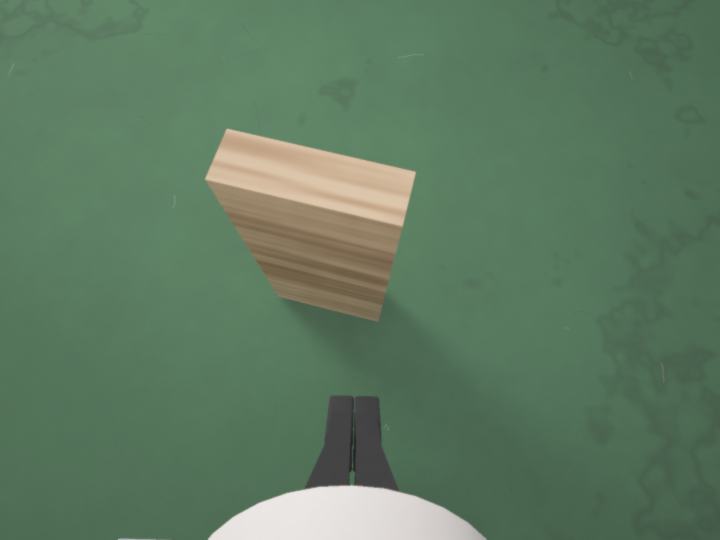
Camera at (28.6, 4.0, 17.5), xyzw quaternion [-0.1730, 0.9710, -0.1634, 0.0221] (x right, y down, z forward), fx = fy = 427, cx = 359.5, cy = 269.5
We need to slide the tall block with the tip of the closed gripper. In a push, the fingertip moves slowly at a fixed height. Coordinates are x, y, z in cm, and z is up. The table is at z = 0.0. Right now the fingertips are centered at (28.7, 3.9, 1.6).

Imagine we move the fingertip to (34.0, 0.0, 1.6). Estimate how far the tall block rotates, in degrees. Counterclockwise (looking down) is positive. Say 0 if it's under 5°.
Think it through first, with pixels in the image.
The push goes from (353, 413) to (259, 265).
In the image, it goes mostly up.
The center of mass is at (325, 254). Projected to the push's height, it's at (330, 283).
The push's line passes left of the center of mass.
Pushing up, left of the center of mass, turns it clockwise.
Answer: -24
